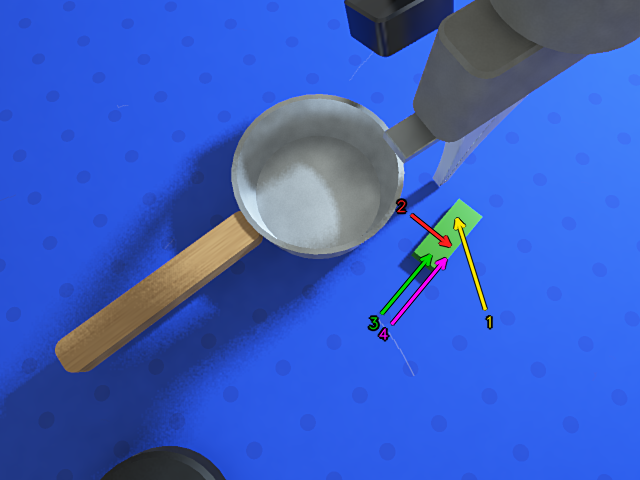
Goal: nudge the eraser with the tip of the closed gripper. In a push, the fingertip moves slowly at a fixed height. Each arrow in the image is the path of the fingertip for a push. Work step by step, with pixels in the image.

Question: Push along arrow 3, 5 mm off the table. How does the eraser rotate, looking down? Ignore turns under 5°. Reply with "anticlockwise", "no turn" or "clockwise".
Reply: Center of mass: (446, 236)
Path: (382, 313) to (429, 256)
The line of the push goes through the center of mass.
That leaves almost no lever to turn it.
Answer: no turn
